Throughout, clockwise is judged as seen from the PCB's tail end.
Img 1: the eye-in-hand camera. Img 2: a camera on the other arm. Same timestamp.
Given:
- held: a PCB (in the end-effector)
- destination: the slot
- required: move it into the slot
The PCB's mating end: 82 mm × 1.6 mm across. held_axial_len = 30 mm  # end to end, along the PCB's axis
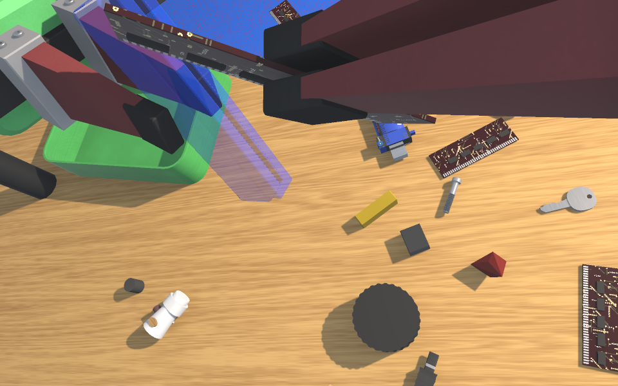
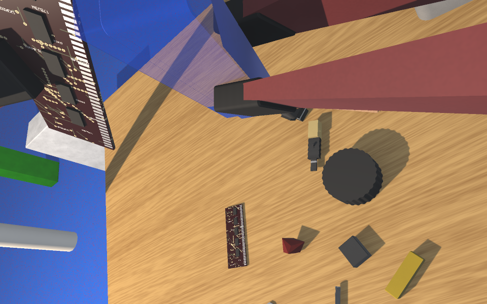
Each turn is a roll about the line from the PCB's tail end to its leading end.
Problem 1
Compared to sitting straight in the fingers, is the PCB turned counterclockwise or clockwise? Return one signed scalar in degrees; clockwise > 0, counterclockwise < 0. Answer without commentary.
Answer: 12

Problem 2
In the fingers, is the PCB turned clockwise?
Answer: yes
